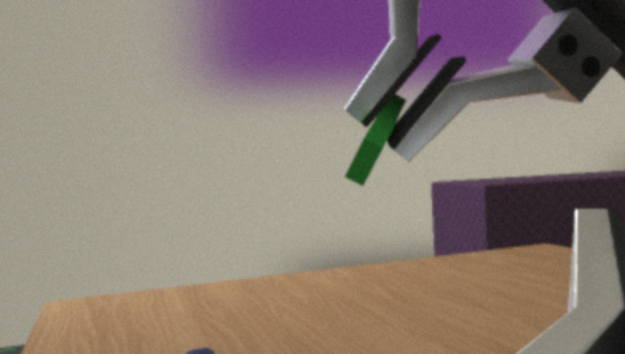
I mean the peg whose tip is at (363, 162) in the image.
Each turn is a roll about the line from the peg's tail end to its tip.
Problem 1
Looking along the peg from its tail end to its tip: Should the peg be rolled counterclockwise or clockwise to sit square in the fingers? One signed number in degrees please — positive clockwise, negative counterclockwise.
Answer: -13
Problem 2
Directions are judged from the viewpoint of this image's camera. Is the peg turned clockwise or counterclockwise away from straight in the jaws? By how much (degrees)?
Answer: 13° counterclockwise
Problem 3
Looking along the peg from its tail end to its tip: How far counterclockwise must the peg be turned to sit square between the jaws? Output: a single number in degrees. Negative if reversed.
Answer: 13
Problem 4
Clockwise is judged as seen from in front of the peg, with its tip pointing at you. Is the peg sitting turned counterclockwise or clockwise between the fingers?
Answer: Counterclockwise
